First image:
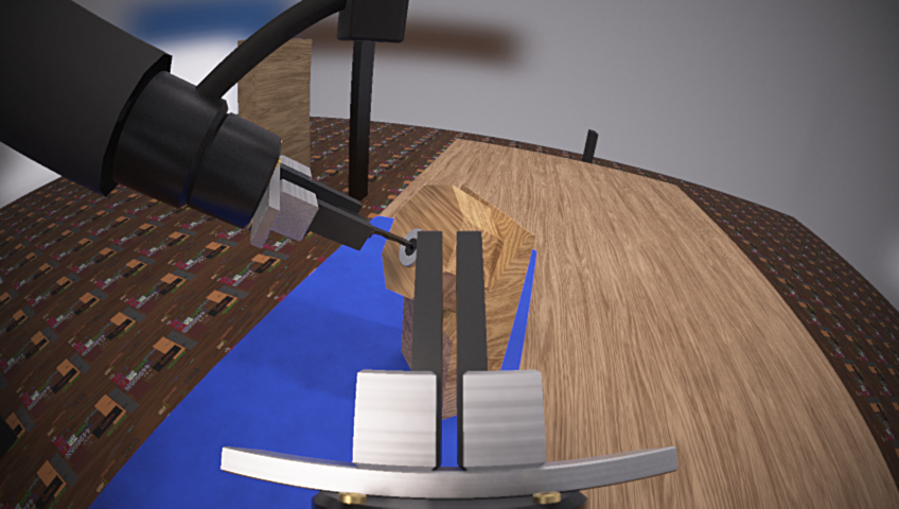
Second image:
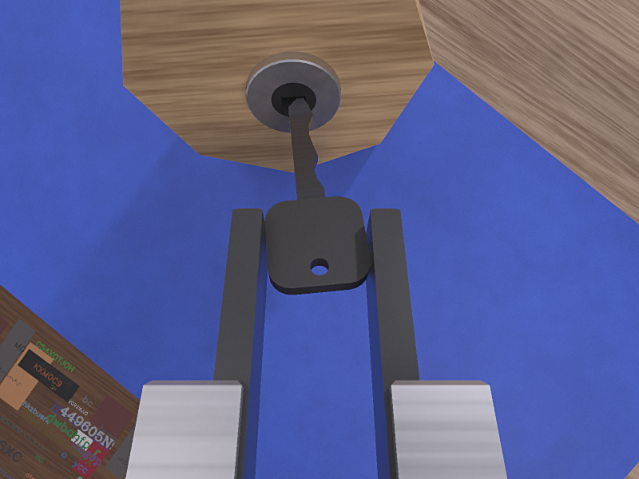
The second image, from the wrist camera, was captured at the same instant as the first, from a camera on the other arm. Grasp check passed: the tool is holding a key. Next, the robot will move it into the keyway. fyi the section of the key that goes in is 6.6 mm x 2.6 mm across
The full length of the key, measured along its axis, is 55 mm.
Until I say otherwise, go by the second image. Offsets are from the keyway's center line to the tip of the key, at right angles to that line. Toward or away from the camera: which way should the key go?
Away from the camera

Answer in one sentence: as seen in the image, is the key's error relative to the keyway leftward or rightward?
Its error is rightward.

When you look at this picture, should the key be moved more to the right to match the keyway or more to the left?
left

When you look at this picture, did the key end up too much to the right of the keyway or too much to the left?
right

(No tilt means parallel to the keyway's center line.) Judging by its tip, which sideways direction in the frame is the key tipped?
Left

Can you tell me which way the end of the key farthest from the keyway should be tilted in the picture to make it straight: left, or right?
Left
